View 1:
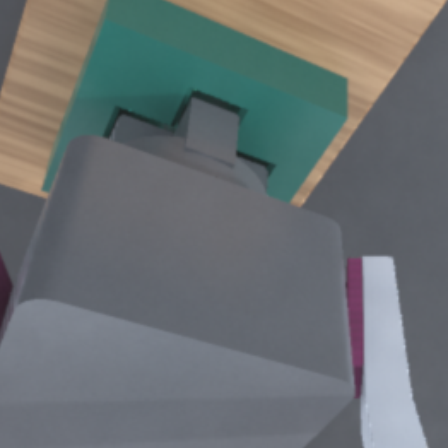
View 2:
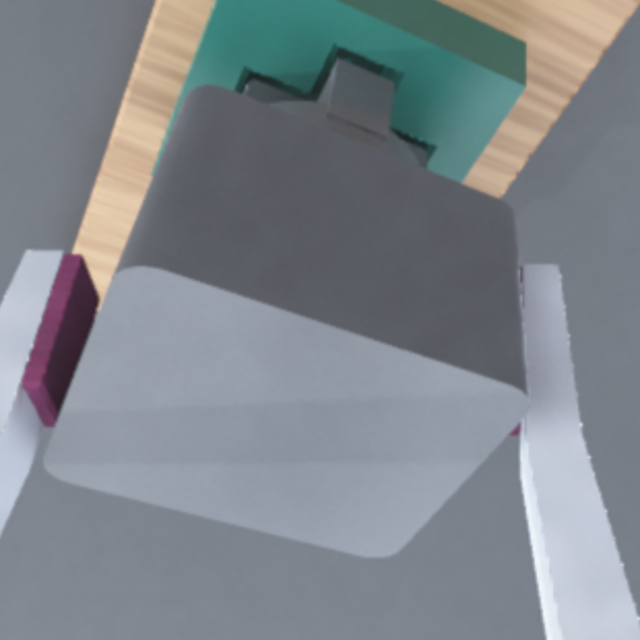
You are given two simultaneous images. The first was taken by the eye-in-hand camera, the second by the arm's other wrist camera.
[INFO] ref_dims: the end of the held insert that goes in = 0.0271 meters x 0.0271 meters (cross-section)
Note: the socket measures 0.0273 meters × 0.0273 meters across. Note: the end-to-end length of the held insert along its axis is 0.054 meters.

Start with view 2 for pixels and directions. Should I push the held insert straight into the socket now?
Yes. It's lined up and straight, so slide it straight in.

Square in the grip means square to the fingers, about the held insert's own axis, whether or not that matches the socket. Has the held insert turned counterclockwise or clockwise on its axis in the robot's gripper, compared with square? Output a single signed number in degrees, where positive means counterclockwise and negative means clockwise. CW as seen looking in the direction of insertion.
-25.9
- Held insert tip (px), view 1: (188, 156)
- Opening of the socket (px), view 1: (188, 155)
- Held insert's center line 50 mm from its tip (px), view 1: (156, 398)
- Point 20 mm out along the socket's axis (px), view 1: (177, 241)
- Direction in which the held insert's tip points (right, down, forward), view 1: [-0.03, -0.81, 0.58]
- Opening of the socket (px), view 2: (331, 132)
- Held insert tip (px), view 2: (331, 134)
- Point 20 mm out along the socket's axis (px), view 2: (314, 229)
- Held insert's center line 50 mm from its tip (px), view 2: (283, 412)
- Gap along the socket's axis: 0 mm
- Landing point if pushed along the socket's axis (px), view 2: (331, 133)
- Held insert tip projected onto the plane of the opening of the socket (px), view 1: (188, 155)
